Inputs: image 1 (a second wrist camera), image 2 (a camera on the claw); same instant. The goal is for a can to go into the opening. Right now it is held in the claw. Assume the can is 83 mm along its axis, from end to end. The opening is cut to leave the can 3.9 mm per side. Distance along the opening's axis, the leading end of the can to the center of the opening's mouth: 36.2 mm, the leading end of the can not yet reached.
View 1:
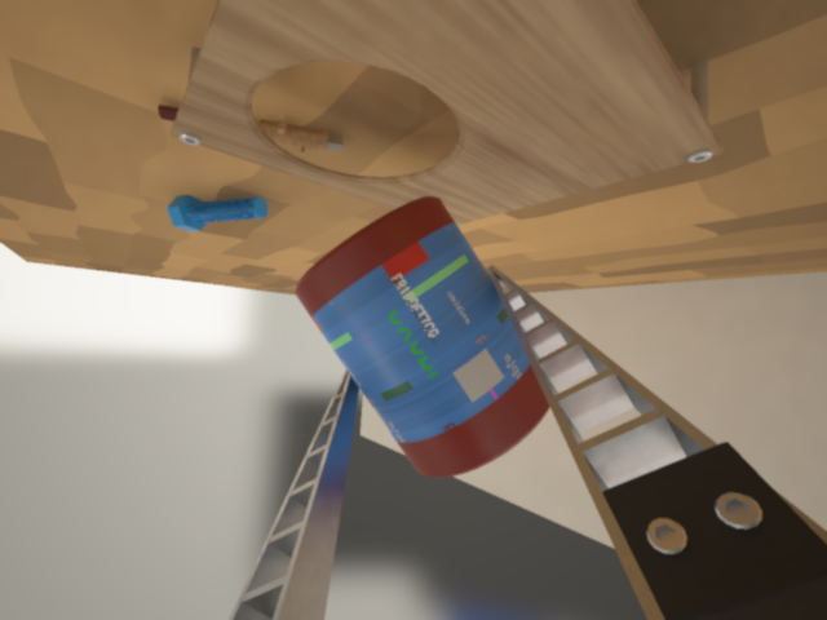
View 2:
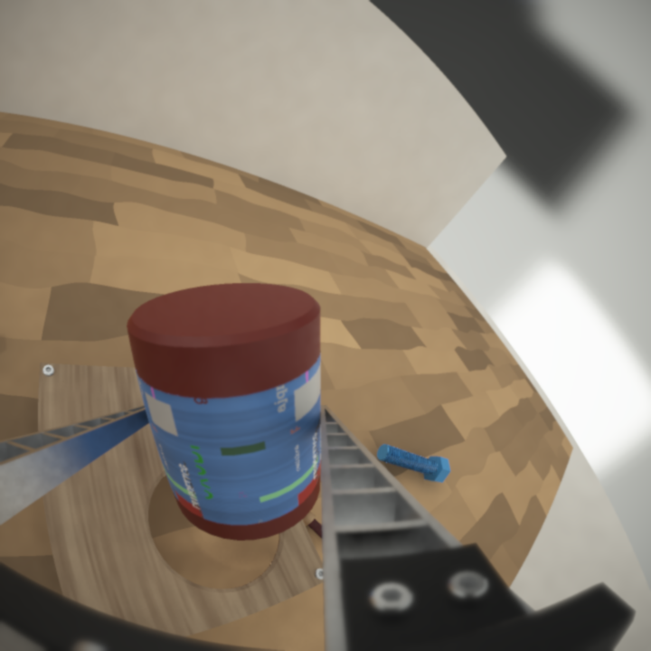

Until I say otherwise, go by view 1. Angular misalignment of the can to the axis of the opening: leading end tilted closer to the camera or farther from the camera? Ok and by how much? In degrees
closer, 2 deg
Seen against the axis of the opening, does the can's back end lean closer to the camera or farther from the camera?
farther
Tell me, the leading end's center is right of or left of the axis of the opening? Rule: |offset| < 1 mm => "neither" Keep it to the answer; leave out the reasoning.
right
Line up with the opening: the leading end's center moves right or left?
left
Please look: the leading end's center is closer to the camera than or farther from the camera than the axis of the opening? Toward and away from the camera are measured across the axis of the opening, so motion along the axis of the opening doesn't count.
farther
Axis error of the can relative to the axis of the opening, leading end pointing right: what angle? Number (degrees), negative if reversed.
-38
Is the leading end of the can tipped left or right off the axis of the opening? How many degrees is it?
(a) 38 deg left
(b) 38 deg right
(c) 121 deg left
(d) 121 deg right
a
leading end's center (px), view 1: (366, 244)
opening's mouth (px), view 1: (359, 139)
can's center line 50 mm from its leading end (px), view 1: (438, 352)
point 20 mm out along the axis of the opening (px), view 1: (355, 192)
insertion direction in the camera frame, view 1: [0.05, -1.00, 0.08]
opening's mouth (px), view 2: (218, 521)
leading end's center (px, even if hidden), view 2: (247, 484)
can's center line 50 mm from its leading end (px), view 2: (231, 389)
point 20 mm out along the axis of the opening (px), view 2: (231, 513)
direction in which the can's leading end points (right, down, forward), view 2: [-0.01, 0.95, 0.32]
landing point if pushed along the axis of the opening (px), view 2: (221, 503)
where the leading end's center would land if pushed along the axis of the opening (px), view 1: (372, 153)
